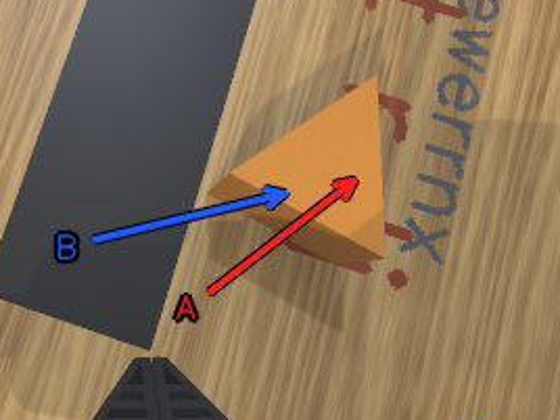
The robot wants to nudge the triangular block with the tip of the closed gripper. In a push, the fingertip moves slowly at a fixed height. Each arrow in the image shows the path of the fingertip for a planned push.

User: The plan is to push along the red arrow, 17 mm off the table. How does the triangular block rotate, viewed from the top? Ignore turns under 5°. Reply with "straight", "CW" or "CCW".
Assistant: CCW
